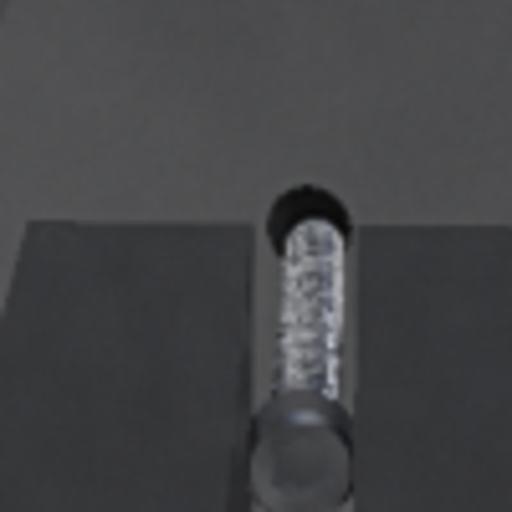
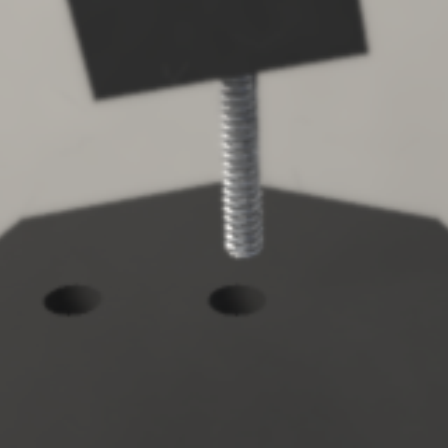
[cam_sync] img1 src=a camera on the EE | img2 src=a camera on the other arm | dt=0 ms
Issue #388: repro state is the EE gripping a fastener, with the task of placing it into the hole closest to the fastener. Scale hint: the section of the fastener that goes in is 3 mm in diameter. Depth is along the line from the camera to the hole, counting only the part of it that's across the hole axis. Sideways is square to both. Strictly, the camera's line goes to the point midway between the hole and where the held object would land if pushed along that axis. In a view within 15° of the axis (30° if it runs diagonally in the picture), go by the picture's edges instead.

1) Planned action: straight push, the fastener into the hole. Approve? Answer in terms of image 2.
Not yet. Swing the fastener's back end 6 deg further from the camera, pivoting on its tip. Move the fastener 0.09 cm further from the camera. Then guide it straight in.
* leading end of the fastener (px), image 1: (315,247)
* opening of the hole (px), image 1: (309,228)
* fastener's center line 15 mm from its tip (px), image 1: (307,360)
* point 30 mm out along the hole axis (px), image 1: (217,449)
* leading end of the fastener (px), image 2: (243,248)
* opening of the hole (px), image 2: (237,299)
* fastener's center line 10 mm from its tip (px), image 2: (240,135)
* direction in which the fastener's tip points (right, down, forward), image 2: [0.02, 0.93, 0.37]
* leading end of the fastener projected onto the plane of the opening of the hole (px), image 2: (244,306)
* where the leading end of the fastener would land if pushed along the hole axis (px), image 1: (326,218)
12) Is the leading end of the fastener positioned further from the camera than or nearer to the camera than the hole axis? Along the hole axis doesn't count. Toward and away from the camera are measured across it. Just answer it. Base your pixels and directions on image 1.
nearer
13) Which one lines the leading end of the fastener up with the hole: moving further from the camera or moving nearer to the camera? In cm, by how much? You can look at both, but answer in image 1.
0.09 cm further
